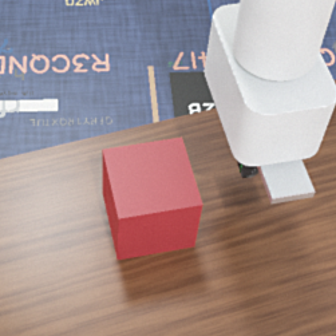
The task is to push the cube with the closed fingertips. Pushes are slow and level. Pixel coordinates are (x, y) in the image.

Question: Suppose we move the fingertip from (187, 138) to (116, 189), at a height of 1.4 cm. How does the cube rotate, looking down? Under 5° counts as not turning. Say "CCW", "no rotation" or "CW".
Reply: CCW
